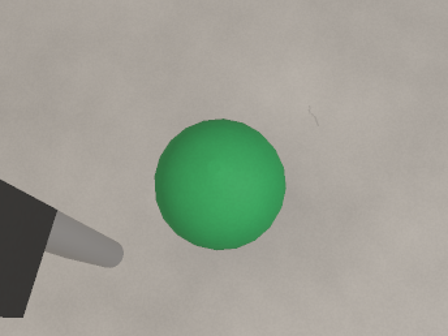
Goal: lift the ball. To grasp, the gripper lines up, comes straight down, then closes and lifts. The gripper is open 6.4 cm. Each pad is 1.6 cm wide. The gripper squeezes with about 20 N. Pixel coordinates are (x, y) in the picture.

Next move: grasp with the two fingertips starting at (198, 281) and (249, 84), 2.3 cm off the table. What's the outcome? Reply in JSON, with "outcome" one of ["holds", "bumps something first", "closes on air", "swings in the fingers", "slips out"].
{"outcome": "holds"}
